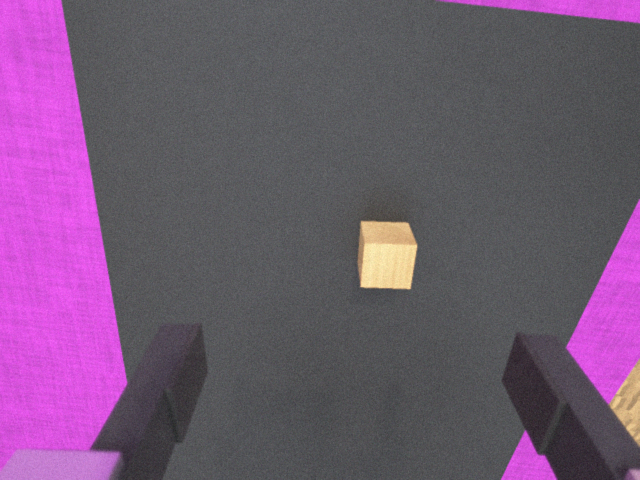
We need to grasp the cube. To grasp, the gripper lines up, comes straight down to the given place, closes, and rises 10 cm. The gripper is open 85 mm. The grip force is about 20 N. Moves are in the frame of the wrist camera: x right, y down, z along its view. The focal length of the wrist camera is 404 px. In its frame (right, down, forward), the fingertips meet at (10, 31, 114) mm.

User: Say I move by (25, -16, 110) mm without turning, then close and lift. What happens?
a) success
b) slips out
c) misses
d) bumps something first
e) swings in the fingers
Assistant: a

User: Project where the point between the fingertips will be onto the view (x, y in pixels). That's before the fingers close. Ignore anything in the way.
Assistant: (383, 268)

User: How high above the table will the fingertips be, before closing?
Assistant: 10 mm
